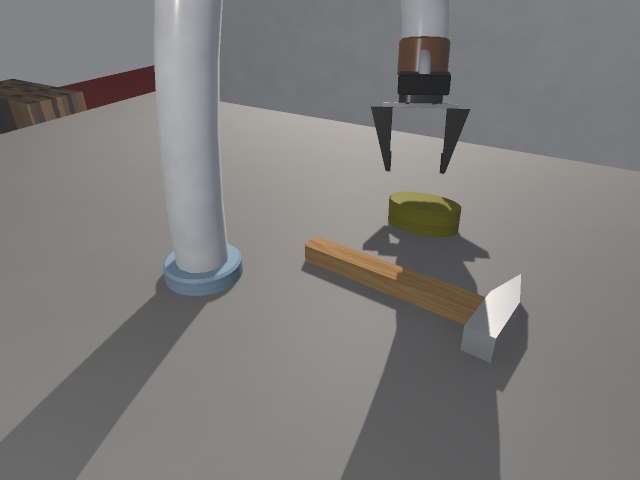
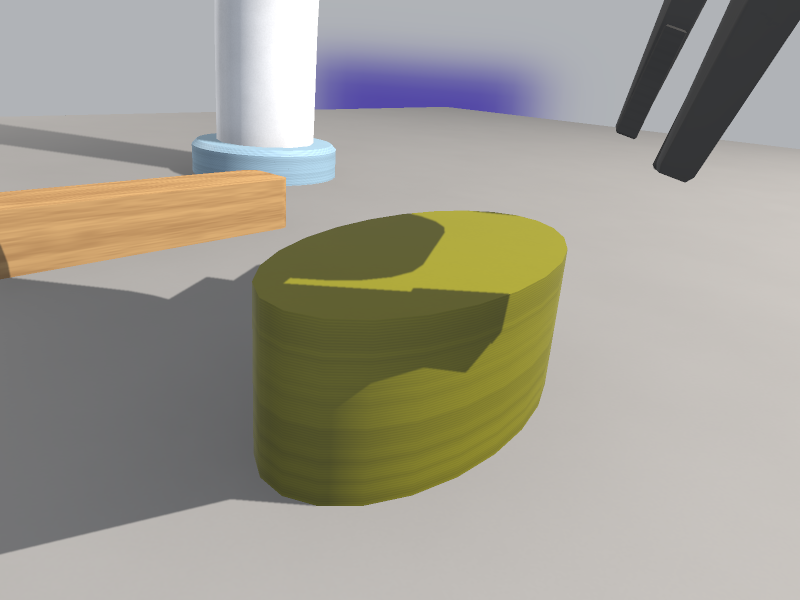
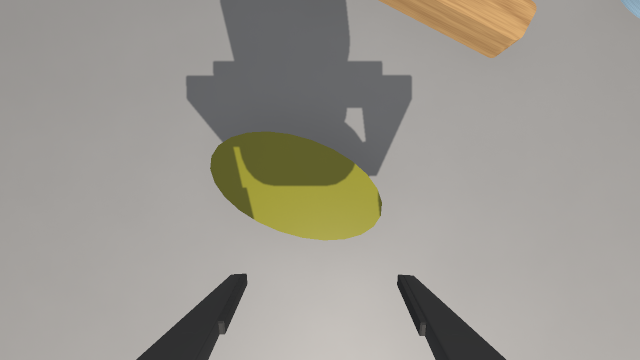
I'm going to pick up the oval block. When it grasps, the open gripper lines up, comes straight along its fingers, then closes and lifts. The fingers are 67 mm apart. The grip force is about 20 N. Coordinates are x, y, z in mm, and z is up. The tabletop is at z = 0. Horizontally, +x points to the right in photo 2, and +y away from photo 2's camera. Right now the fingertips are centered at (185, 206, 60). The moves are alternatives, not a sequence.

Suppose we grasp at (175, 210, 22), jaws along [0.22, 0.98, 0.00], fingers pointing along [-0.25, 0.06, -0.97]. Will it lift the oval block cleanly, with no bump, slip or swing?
No

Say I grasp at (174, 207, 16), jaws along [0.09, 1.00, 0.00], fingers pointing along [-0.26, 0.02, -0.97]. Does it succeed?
No

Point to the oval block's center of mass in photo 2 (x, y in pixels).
(425, 324)

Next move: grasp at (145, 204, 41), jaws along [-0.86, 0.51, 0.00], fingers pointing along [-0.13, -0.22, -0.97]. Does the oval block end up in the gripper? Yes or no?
No

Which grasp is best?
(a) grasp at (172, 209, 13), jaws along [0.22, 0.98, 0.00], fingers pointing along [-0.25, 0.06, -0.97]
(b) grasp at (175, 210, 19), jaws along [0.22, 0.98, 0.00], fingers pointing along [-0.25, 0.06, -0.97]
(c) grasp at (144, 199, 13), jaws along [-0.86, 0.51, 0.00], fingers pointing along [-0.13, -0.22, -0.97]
(c)

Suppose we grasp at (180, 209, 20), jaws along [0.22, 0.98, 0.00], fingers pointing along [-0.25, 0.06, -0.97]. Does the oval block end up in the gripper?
No

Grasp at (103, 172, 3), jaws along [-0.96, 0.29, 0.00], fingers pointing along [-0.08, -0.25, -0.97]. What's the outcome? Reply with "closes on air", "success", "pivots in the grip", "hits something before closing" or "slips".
hits something before closing

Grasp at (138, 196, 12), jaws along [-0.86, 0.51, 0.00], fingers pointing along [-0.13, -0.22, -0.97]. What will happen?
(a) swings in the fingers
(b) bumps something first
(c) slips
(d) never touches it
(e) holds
e

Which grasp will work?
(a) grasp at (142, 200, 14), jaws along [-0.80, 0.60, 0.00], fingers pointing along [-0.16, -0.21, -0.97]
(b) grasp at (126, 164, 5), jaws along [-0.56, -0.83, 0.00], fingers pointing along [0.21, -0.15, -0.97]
(a)

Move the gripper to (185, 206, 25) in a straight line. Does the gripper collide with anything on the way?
No

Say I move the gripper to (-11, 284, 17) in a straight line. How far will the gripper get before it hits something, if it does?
About 187 mm
